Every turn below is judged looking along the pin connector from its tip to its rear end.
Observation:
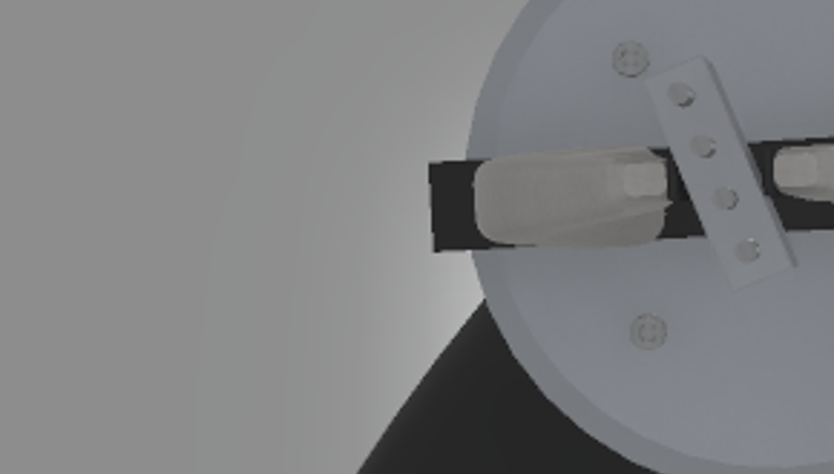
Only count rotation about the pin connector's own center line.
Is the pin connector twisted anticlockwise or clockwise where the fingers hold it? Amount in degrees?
19 degrees anticlockwise
